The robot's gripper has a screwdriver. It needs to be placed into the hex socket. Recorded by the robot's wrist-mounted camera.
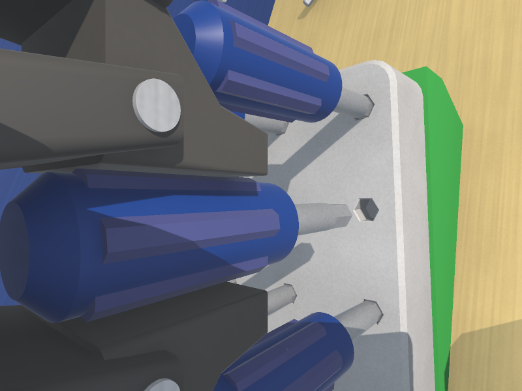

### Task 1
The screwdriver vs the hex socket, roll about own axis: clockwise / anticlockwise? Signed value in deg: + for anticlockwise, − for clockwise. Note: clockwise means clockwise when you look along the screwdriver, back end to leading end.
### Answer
-2
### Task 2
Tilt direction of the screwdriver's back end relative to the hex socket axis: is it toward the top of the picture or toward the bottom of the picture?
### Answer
Up
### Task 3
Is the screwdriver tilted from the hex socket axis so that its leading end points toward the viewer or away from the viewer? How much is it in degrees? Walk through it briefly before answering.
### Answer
If it were straight, the screwdriver would be seen about 29° from end-on
It's seen about 25° from end-on
Its back end leans 29 - 25 = 4° toward the viewer, so its leading end points away from the viewer
Answer: Away, 4°
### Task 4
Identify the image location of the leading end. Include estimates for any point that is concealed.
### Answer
(341, 214)
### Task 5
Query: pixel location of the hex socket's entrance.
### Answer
(365, 210)
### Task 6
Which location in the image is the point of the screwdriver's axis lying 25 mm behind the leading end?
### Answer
(290, 220)
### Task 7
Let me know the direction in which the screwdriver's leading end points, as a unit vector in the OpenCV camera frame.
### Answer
[0.62, 0.00, 0.78]
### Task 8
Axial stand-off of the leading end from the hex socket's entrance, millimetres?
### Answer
16.4 mm
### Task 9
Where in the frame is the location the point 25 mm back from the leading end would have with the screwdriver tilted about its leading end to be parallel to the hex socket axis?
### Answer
(283, 224)
